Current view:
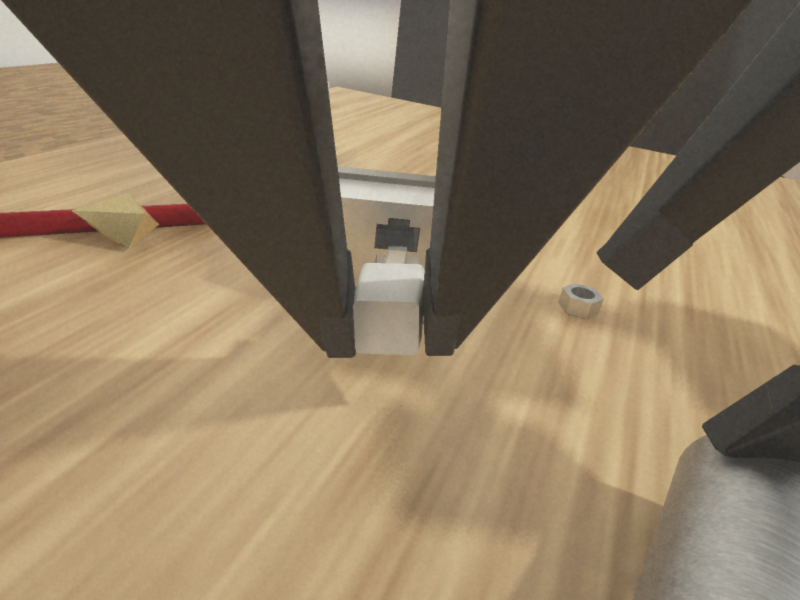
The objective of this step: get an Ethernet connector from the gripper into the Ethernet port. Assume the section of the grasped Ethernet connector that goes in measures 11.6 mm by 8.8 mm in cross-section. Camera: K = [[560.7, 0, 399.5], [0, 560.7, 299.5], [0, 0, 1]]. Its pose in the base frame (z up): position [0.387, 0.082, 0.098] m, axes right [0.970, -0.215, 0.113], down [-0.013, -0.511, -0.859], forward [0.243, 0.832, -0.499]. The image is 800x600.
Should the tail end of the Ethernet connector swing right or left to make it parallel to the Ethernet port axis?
Right

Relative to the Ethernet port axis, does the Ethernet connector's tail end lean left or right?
Left

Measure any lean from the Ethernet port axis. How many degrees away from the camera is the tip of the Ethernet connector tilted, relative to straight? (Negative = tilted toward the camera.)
3°

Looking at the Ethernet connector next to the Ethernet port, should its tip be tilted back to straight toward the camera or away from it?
Its tip should be tilted back toward the camera.

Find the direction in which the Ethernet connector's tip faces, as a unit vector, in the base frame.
[0.29, 0.96, -0.04]

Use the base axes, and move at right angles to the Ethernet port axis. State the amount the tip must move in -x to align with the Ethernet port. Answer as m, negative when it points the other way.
0.0001

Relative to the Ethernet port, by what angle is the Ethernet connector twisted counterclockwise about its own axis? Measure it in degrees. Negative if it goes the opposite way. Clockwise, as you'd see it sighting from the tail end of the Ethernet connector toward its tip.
7

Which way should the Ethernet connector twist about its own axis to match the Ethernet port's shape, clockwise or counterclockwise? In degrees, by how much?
7° clockwise

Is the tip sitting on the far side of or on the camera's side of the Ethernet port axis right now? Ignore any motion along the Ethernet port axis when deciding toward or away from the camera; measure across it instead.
Far side

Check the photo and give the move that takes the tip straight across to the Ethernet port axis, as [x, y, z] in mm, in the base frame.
[-0.1, 0.0, 1.1]
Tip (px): (398, 264)
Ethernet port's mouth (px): (397, 238)
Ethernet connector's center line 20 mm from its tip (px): (391, 297)
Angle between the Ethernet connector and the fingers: 58°
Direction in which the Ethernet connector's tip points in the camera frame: [0.07, -0.46, 0.89]
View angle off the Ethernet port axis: 24°
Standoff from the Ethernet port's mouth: 0.0155 m
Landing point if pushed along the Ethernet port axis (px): (396, 241)
